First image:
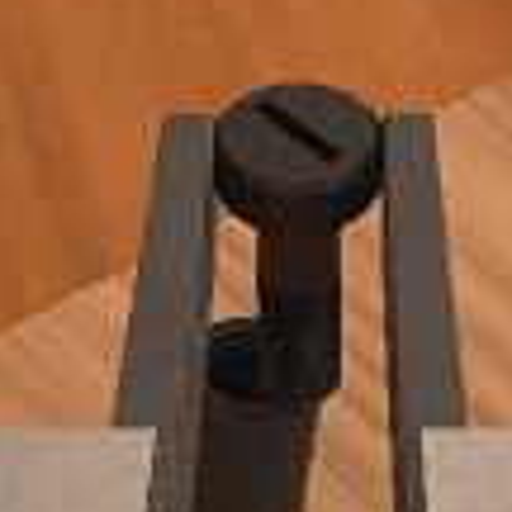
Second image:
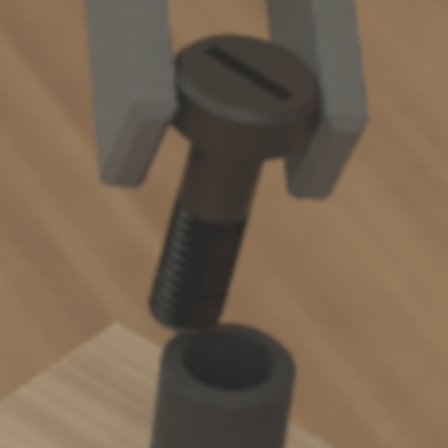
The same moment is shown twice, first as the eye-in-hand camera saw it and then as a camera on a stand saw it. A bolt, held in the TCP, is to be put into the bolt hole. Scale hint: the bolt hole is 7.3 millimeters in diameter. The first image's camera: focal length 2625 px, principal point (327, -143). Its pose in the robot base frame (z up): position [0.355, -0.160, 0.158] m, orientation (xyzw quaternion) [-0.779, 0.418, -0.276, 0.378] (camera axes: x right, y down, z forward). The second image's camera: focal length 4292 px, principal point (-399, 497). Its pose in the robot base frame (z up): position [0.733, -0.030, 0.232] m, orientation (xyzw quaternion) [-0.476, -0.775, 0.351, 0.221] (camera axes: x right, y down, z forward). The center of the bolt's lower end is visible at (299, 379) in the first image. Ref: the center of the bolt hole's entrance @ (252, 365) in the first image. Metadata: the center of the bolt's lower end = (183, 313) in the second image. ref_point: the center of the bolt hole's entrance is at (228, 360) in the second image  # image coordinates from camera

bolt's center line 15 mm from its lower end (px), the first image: (298, 221)
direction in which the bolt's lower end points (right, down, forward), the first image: [0.00, 0.82, 0.57]
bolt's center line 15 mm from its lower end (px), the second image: (225, 159)
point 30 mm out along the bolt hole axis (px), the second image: (271, 44)
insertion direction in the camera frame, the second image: [-0.01, 0.75, 0.66]
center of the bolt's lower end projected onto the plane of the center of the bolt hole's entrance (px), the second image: (180, 336)
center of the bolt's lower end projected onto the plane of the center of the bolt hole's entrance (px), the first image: (296, 402)
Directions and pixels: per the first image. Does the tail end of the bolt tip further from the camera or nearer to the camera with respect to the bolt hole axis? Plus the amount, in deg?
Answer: 0.7 deg nearer
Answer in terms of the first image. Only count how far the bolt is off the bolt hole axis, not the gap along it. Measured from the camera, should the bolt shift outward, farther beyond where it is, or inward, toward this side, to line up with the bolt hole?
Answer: Outward
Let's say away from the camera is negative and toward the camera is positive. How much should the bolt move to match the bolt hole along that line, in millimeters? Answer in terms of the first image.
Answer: -3 mm
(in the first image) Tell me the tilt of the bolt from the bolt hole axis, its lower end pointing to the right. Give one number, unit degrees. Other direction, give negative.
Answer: 6.6
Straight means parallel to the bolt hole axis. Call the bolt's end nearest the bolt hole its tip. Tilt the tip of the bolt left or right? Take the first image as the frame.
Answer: Left
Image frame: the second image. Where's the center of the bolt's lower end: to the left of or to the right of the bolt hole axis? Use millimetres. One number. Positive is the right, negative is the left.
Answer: -4
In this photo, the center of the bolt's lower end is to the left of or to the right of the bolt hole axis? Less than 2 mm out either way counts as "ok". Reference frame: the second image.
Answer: left
